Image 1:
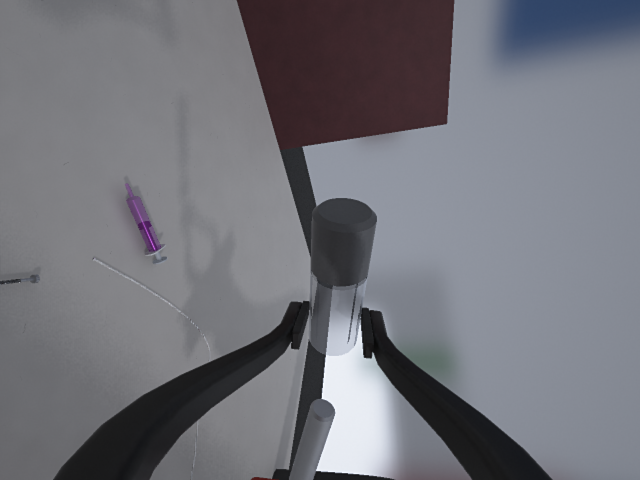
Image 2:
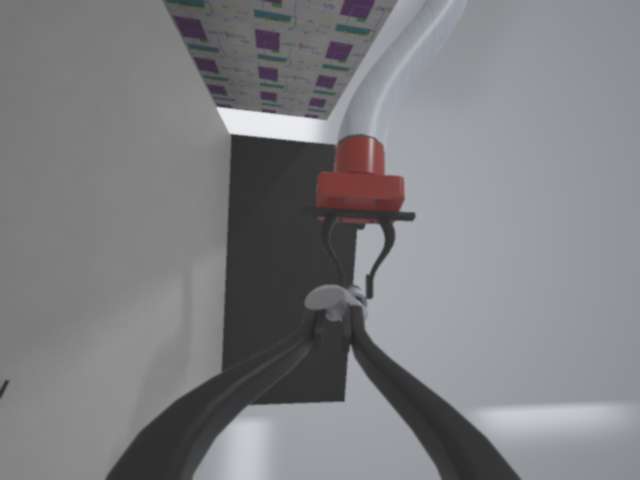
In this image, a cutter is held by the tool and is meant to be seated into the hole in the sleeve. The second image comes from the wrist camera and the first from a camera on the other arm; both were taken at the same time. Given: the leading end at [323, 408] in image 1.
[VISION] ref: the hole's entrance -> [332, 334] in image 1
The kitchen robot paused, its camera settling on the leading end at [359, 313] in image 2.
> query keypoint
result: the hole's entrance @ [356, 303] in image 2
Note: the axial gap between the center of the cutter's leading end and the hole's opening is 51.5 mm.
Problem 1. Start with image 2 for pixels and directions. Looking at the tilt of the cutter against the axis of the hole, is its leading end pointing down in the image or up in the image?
Down
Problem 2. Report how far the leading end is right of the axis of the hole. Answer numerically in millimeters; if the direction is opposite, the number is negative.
-1.0
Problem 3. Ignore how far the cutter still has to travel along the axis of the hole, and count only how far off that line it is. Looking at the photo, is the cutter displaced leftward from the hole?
Yes
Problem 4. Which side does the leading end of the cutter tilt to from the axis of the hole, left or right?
Right
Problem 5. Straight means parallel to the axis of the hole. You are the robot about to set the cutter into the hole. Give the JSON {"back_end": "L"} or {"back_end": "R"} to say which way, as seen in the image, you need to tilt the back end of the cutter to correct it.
{"back_end": "R"}
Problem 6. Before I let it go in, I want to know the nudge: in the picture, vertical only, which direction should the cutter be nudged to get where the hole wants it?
Down
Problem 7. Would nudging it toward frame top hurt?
Yes
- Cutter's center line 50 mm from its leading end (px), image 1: [302, 473]
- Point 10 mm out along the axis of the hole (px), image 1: [331, 350]
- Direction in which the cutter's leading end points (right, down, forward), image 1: [0.22, -0.91, -0.35]
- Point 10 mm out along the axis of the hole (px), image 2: [356, 306]
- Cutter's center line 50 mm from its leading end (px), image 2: [351, 310]
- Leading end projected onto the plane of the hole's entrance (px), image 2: [355, 300]
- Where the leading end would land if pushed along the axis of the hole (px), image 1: [329, 340]
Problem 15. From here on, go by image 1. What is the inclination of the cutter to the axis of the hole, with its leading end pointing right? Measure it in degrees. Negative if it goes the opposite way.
9
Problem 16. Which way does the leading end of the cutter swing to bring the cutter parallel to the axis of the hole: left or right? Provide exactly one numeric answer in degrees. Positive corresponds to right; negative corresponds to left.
-9
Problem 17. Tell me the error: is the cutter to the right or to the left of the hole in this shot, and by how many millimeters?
To the left, 1.1 millimeters
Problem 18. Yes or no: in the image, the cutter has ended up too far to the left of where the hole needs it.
Yes
